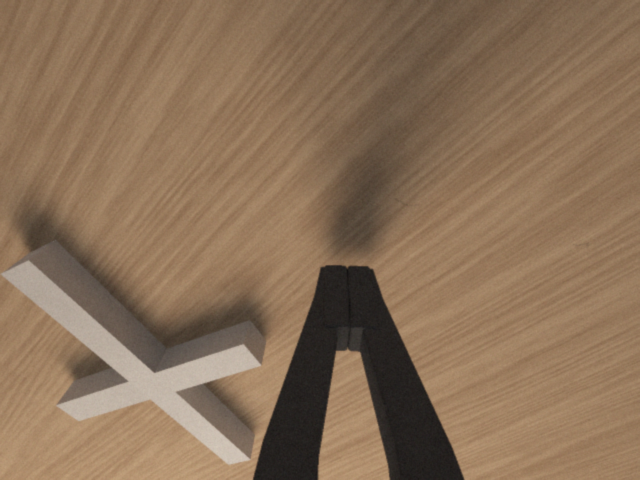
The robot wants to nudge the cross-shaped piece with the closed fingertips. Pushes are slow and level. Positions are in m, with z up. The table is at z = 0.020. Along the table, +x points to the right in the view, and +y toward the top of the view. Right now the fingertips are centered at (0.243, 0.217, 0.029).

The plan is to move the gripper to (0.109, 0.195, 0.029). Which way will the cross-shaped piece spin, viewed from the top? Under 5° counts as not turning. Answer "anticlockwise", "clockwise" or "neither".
anticlockwise
